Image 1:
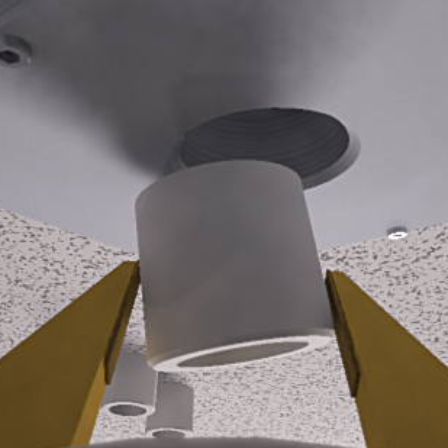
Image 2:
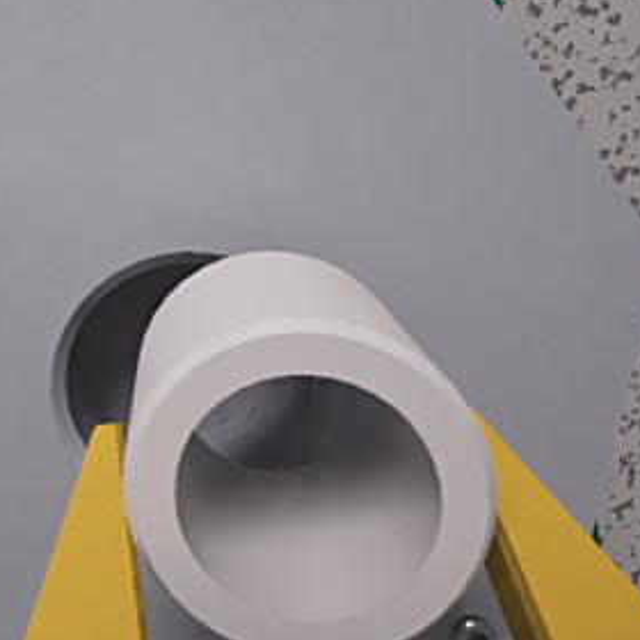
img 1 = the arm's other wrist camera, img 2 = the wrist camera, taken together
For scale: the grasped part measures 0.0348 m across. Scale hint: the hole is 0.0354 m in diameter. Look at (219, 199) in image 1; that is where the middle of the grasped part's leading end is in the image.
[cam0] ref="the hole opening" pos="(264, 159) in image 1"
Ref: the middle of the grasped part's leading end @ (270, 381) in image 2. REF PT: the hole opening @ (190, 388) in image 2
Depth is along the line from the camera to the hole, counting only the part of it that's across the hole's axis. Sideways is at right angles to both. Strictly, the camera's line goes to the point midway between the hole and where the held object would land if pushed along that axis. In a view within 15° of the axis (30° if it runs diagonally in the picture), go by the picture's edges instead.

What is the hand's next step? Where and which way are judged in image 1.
Tilt the grasped part's rear end 6° left, pivoting on its leading end. Shift the grasped part 10.0 mm right and 2.9 mm towards the camera. Then push it straight in.

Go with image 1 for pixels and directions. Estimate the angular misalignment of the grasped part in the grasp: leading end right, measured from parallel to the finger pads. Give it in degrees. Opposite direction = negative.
-11
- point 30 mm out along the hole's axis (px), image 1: (277, 304)
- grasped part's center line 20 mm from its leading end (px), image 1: (233, 294)
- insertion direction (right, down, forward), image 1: [-0.05, -0.90, 0.44]
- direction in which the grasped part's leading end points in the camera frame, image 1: [-0.15, -0.89, 0.43]
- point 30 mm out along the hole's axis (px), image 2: (222, 496)
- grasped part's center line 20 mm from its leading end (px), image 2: (290, 448)
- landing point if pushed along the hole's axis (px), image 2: (260, 362)
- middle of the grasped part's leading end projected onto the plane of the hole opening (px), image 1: (217, 168)
